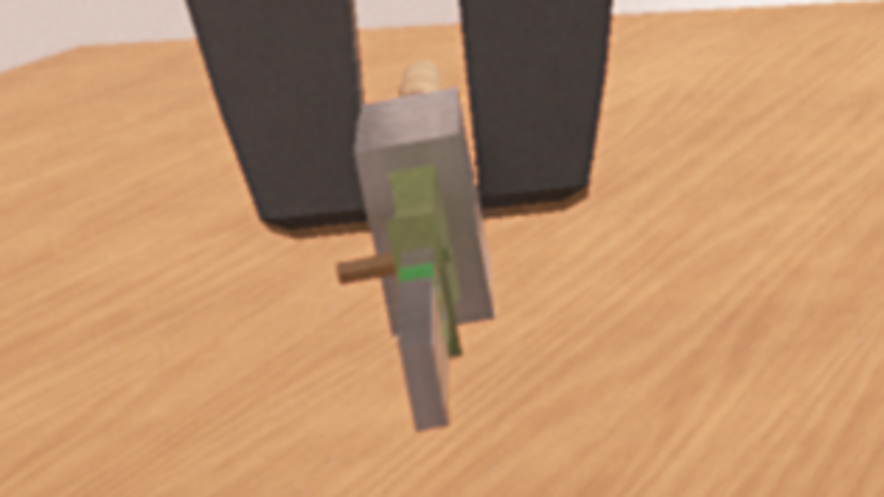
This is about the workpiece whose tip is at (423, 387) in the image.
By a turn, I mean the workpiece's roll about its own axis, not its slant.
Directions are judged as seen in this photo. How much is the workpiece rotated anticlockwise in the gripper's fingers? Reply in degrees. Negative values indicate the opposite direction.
4
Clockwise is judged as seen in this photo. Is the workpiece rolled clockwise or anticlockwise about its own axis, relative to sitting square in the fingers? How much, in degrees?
Anticlockwise, 4 deg
